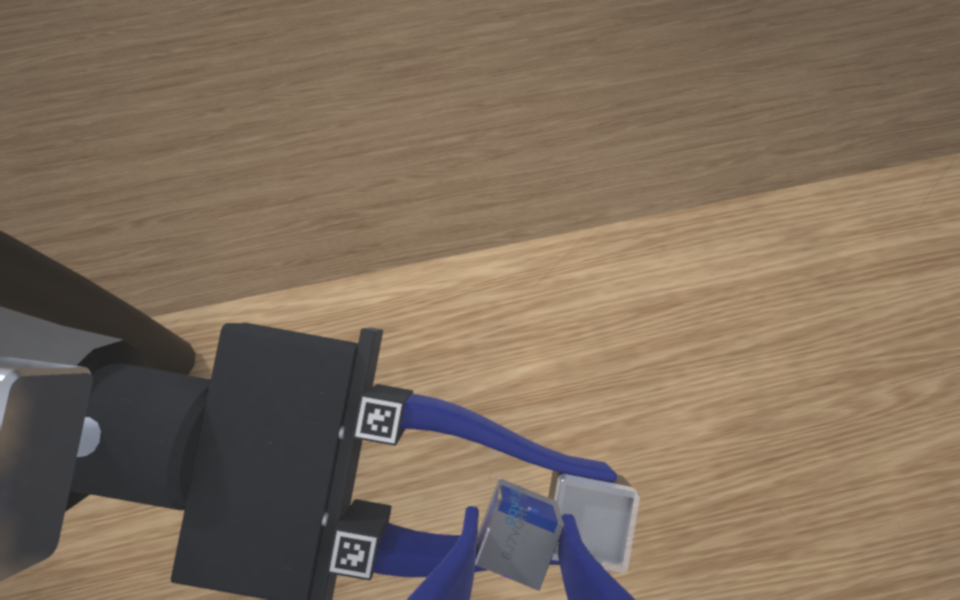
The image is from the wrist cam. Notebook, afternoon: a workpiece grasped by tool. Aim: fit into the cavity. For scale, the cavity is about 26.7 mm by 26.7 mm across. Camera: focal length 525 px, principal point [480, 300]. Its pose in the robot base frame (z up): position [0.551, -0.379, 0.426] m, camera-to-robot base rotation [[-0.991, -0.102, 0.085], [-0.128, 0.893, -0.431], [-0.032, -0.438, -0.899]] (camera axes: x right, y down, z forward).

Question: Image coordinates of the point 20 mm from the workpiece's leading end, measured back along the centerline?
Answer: [518, 541]
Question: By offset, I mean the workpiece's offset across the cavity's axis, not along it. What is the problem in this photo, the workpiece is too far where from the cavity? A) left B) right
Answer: A
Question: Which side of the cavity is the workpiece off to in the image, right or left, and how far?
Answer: Left, 26.2 mm
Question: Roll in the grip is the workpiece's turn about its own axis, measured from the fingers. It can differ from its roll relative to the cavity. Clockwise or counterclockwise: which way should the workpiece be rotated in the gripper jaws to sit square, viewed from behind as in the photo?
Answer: Counterclockwise
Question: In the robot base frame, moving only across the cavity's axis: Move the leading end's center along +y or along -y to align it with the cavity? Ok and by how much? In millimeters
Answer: +y, 5.1 mm
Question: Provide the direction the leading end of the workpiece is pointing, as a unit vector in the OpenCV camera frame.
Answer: [0.03, 0.04, 1.00]
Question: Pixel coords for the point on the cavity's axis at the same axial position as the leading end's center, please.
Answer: [604, 546]
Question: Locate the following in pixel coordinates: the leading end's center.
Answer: [516, 518]
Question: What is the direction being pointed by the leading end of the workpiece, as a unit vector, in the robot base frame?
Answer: [0.05, -0.39, -0.92]
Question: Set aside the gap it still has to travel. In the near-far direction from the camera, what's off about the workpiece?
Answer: It's too near the camera.
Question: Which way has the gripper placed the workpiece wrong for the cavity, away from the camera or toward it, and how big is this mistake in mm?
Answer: Toward the camera, 18.3 mm.
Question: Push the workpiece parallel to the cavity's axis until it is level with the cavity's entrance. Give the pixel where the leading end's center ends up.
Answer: [514, 500]
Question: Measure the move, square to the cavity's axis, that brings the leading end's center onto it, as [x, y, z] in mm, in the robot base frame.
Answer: [-31.3, 5.1, -4.1]
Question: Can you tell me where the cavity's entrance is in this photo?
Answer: [594, 526]
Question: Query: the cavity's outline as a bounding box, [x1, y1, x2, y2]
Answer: [553, 484, 634, 567]
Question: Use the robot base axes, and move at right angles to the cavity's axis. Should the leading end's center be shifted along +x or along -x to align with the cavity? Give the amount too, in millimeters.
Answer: -x, 31.3 mm
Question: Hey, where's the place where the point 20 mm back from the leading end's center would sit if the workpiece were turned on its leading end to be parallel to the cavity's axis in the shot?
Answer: [519, 541]
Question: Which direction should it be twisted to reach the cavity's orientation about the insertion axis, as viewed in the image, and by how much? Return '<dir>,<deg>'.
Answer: counterclockwise,11
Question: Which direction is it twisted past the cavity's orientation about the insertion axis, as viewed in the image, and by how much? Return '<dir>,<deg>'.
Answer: clockwise,11
